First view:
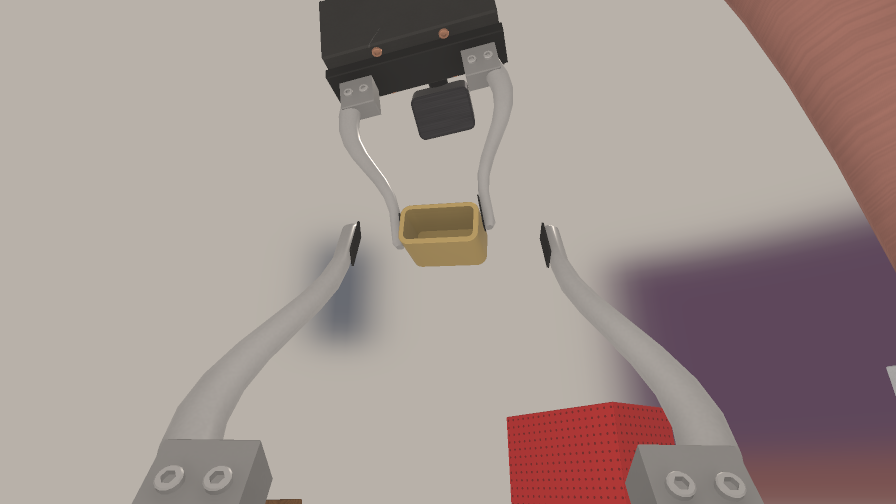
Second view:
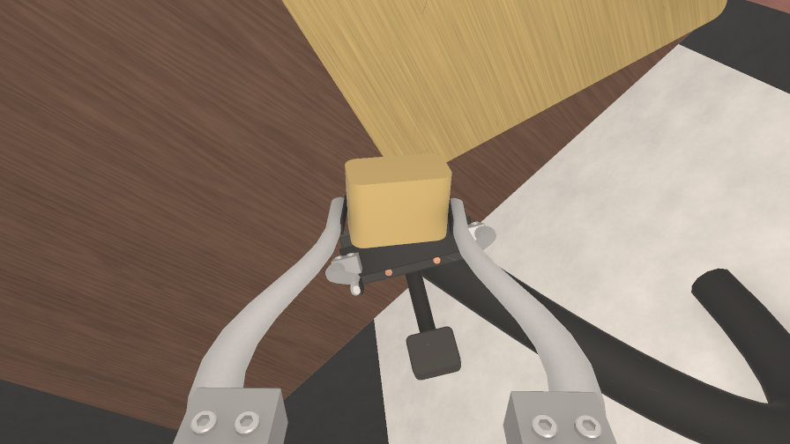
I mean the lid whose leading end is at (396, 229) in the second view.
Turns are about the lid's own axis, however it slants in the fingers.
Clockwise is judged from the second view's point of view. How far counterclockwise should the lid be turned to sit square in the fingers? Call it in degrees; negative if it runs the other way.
-11
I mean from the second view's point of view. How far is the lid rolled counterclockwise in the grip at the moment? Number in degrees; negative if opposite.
11
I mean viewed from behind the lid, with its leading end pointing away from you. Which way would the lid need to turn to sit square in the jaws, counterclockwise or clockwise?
Clockwise
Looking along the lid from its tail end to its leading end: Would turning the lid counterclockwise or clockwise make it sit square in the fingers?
Clockwise
